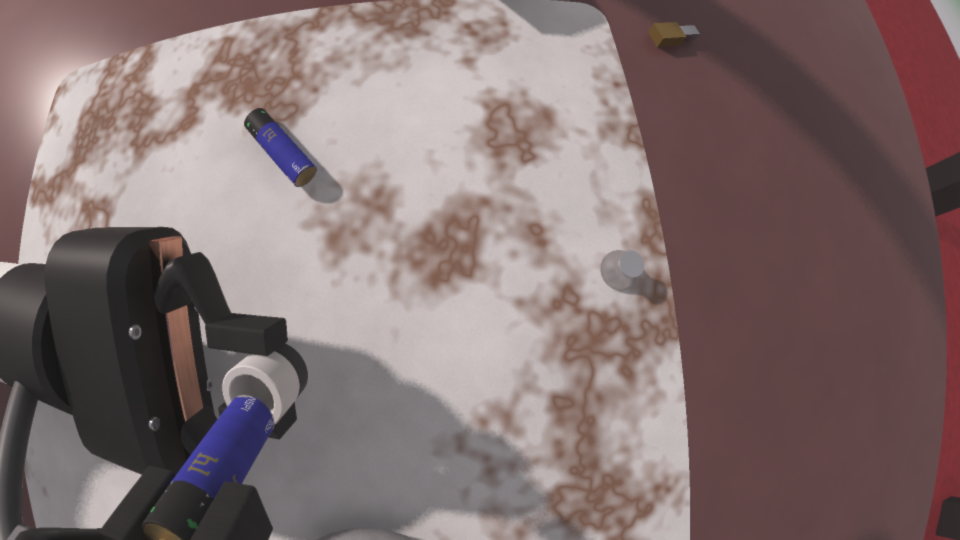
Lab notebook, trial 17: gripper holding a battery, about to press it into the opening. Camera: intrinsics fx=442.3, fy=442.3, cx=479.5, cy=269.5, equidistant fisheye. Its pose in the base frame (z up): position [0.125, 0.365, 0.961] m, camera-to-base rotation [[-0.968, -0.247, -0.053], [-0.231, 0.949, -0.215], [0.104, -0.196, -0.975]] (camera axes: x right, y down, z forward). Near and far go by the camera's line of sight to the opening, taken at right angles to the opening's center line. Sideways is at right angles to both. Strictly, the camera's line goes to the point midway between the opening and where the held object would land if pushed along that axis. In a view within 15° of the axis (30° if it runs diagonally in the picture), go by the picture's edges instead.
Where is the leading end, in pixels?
(252, 415)
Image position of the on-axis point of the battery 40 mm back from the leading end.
(188, 514)
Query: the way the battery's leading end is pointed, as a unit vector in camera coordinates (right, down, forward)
[-0.03, -0.29, 0.96]
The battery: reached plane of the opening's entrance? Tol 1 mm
no
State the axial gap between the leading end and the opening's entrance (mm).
8 mm
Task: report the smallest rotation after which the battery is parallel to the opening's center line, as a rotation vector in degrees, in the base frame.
[6, 3, -1]
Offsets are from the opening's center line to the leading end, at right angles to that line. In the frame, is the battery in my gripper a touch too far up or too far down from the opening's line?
down
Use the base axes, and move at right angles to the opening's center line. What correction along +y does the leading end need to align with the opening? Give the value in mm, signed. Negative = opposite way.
0
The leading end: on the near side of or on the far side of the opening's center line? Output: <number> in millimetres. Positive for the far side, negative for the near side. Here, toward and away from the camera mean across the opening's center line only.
-2
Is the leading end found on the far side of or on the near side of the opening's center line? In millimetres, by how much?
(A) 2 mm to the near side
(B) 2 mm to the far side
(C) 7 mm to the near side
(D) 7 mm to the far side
A
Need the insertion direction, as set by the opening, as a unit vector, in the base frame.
[0.00, -0.38, -0.92]
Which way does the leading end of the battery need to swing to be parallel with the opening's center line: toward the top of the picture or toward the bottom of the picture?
down
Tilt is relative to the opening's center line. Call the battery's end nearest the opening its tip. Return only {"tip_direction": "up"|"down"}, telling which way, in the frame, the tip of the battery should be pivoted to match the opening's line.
{"tip_direction": "down"}
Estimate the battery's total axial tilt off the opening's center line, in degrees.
7°
